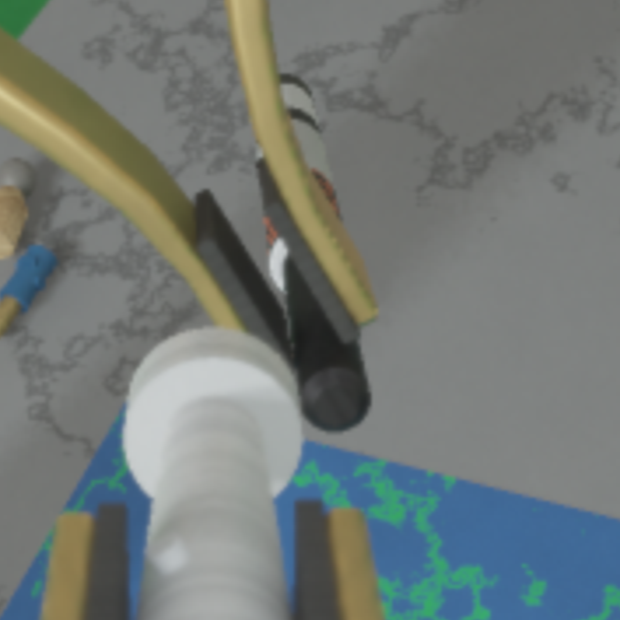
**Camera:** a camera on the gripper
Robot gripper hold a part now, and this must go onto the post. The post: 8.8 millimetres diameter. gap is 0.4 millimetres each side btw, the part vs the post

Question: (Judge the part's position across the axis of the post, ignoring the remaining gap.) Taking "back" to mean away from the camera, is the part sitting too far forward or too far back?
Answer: too far forward

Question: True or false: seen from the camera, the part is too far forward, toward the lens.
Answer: True

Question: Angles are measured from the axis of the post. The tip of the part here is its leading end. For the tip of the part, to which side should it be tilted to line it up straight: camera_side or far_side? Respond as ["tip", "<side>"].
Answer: ["tip", "camera_side"]

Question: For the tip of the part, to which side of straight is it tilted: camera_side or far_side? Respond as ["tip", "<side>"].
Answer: ["tip", "far_side"]
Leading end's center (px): (213,405)
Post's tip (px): (336,406)
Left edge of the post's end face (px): (314,408)
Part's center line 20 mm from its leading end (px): (213,490)
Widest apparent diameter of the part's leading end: 170 px
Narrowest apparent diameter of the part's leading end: 154 px
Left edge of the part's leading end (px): (128,414)
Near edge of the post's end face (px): (334,386)
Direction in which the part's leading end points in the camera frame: [0.00, -0.35, 0.94]
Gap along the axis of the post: 20.3 mm
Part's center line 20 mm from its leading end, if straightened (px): (215,495)
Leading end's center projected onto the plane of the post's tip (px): (211,331)
